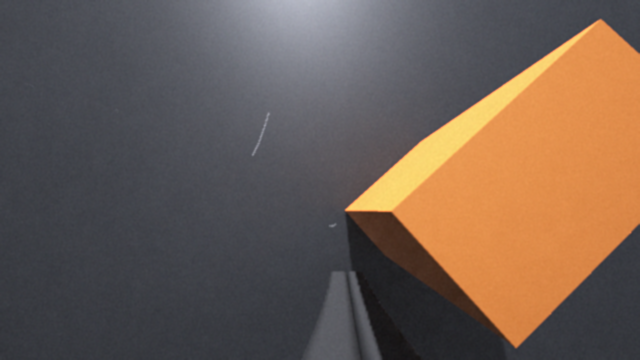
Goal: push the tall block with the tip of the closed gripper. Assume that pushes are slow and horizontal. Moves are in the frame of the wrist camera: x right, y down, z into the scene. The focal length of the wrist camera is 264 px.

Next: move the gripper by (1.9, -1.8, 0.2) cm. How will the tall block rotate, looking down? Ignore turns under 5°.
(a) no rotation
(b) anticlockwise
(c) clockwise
b
